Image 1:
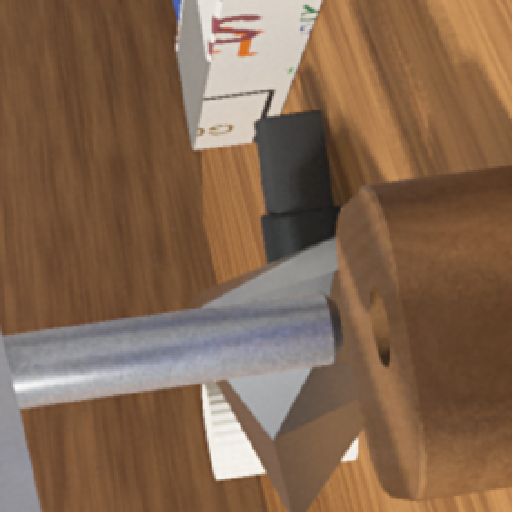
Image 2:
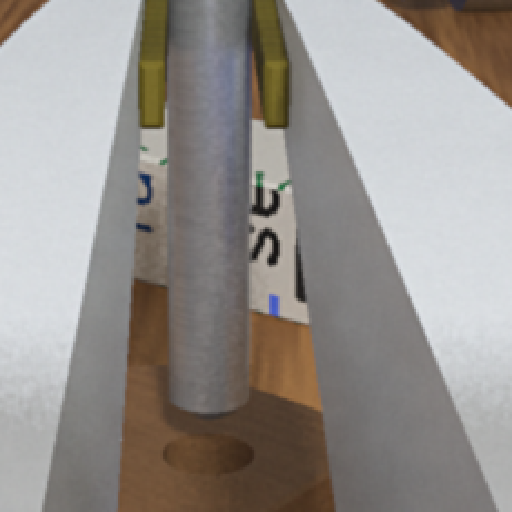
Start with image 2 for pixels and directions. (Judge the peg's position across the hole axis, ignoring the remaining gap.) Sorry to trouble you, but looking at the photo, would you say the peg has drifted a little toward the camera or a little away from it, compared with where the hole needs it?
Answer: away

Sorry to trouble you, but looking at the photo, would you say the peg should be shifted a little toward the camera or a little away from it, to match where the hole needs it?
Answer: toward
